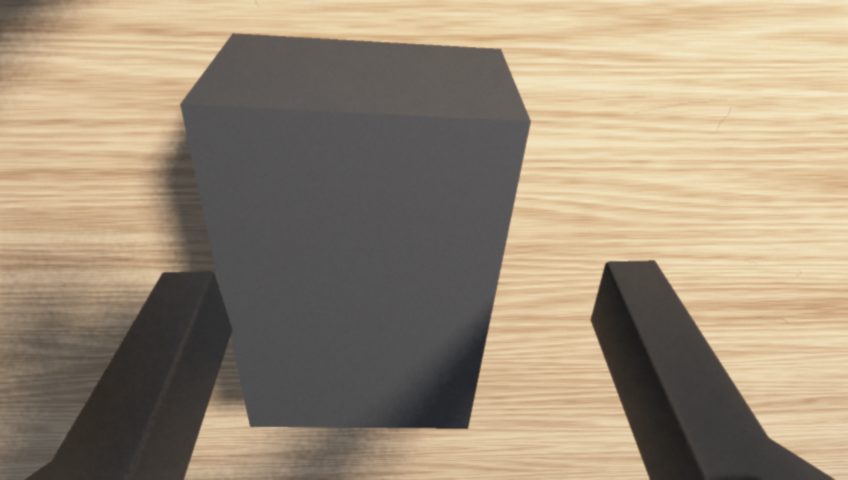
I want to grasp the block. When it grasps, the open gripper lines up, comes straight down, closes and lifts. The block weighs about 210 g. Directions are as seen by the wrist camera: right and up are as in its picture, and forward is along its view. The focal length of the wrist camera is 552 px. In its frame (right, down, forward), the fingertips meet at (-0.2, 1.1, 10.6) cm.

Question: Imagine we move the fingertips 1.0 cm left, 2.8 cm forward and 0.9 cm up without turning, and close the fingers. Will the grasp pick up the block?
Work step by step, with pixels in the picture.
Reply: Open fingertips: (222, 251) and (519, 244)
Their height above the table: 2.6 cm
Way in: clear.
The fingers overlap it by 1.2 cm from their tips.
Width at the pads: 6.3 cm
Once gripped, the pads press on it about 5° from head-on.
Weight: about 210 g
Center of mass: (364, 254), 0.8 cm horizontally from the middle of where it's gripped
The pads can hold that.
Answer: Yes.

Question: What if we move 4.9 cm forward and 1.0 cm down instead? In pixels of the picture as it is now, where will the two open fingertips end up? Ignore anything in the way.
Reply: (287, 317) and (542, 310)

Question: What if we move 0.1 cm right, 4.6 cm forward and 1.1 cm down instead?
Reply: (288, 324) and (549, 317)

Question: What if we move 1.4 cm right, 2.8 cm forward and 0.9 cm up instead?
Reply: (321, 253) and (616, 246)
